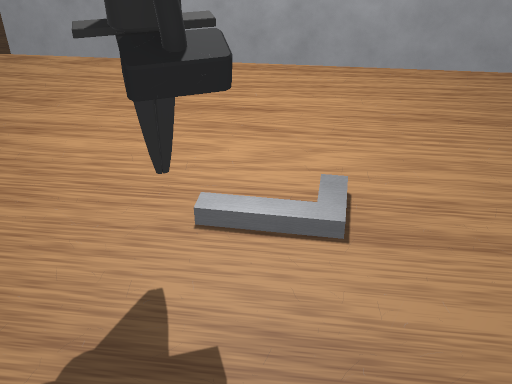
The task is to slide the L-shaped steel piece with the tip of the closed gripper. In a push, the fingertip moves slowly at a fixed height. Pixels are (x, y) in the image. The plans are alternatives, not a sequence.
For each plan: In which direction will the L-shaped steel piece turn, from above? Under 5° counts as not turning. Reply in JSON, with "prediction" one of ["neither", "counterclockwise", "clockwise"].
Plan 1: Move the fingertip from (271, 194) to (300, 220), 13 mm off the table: {"prediction": "counterclockwise"}
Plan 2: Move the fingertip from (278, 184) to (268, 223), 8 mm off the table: {"prediction": "counterclockwise"}
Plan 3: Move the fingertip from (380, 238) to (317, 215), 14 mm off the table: {"prediction": "neither"}
